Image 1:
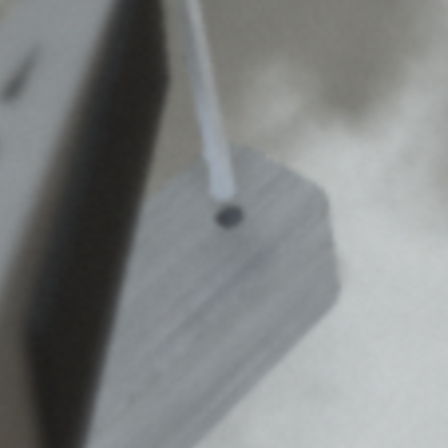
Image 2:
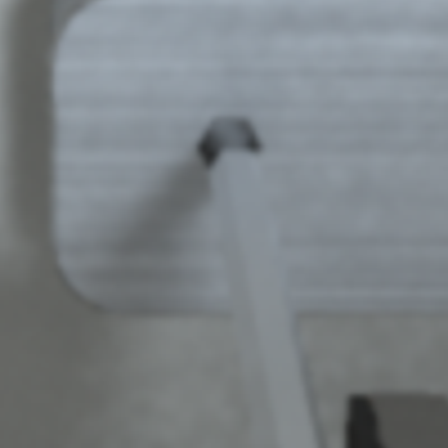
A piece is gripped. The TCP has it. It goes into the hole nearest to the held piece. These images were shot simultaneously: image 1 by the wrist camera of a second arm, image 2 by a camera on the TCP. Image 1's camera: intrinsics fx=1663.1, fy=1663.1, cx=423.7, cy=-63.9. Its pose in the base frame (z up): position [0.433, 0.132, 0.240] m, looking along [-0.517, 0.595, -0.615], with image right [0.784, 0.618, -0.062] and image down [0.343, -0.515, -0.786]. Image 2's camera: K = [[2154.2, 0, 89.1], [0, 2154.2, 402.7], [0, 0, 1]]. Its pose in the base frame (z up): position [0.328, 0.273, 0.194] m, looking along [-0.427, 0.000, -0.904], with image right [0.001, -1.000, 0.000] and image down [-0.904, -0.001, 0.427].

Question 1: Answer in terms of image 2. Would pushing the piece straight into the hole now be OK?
Yes. It's lined up and straight, so slide it straight in.
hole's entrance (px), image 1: (229, 216)
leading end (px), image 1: (224, 193)
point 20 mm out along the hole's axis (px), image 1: (213, 136)
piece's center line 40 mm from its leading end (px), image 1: (189, 22)
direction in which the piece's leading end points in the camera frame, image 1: [0.06, 0.78, 0.62]
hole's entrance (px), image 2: (229, 147)
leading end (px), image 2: (235, 170)
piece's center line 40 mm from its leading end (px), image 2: (276, 373)
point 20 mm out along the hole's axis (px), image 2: (245, 231)
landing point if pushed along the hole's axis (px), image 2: (231, 146)
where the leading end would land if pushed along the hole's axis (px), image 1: (229, 217)
